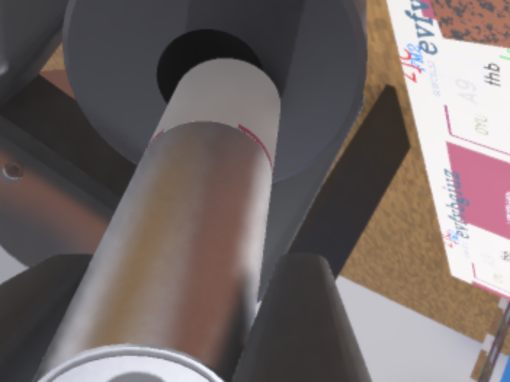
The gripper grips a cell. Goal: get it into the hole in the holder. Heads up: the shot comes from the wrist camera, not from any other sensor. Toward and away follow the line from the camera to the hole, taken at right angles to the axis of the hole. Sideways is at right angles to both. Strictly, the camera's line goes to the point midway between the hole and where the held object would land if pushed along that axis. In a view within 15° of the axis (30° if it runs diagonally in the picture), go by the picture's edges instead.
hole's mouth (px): [211, 79]
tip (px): [227, 105]
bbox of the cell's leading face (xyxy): [173, 58, 280, 151]
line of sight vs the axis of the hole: 26.6°
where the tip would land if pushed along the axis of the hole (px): [230, 100]
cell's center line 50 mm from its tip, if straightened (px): [145, 278]

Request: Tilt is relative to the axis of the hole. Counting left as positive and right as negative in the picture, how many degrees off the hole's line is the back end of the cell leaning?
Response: -4.1°

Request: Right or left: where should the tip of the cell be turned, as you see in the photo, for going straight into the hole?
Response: right

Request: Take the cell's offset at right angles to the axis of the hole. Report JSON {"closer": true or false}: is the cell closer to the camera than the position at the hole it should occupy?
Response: {"closer": false}

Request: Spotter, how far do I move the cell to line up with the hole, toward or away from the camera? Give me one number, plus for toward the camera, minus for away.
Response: +2.4 mm

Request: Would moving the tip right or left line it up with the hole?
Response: left

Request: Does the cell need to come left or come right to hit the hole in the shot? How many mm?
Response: Left, 5.4 mm
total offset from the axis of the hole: 0.59 cm
